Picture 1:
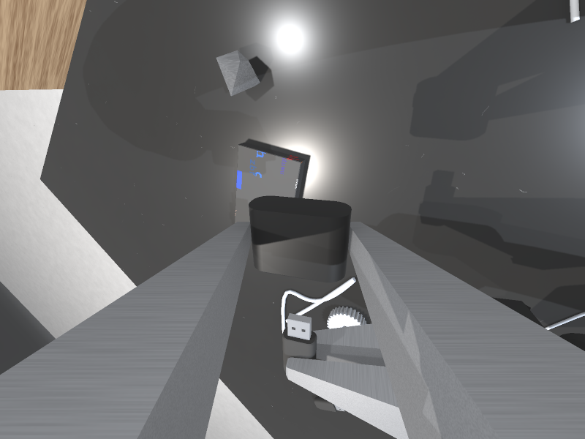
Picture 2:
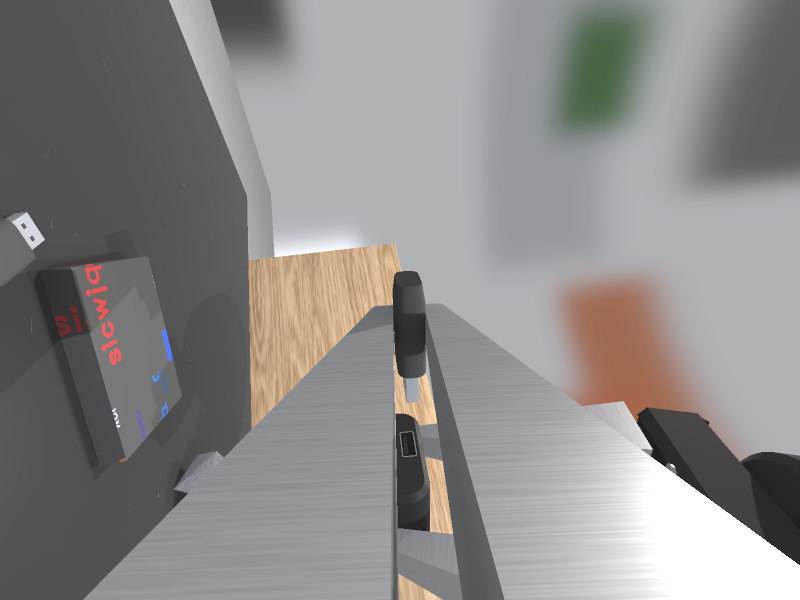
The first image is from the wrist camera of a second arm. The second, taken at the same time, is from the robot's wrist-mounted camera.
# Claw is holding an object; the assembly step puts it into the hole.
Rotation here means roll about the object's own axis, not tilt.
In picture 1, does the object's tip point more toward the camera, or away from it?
toward
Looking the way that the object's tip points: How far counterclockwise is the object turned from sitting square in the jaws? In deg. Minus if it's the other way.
4
